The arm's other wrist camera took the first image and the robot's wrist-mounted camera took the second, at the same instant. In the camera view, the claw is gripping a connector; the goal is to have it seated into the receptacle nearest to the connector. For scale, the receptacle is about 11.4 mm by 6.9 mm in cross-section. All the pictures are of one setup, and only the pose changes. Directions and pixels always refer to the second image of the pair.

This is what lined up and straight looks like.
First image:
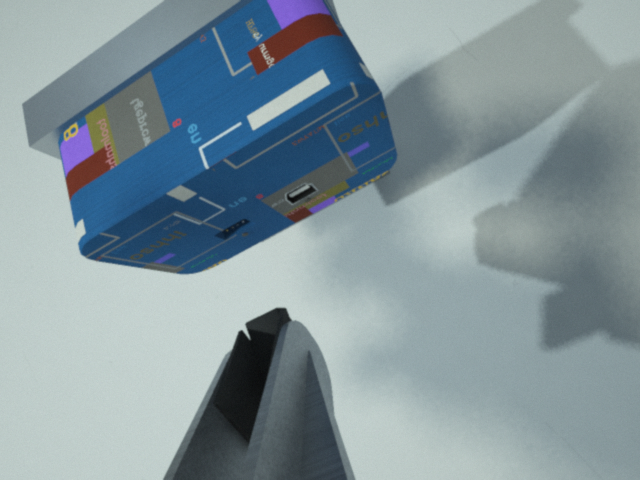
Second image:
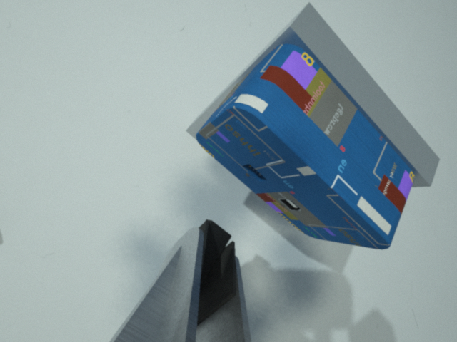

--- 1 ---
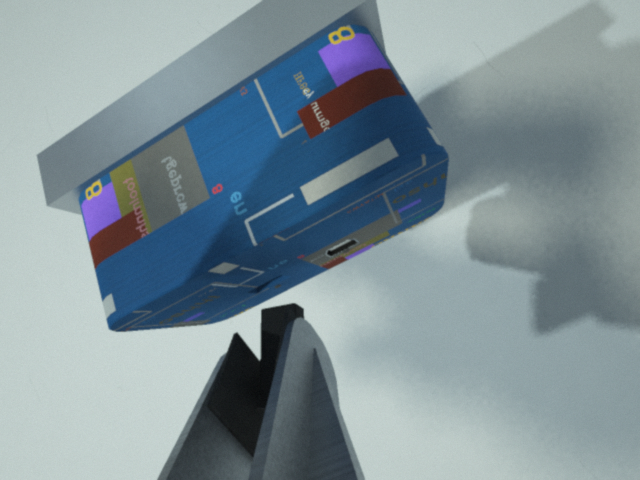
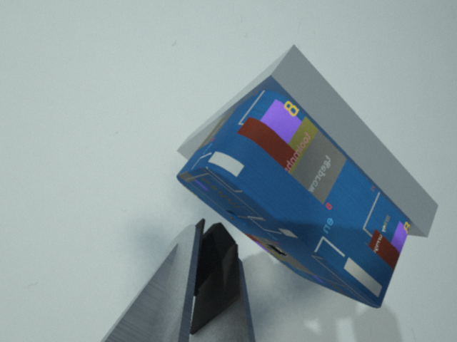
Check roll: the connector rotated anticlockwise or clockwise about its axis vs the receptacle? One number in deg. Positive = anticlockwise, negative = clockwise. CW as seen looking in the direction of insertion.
0
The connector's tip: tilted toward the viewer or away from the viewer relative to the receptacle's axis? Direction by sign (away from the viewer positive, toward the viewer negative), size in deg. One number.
20
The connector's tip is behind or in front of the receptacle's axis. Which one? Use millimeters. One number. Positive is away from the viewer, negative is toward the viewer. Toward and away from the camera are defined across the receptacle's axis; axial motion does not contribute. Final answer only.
3.0
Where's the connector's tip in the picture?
[224, 232]
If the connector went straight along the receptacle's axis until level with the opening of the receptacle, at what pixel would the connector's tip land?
[234, 218]
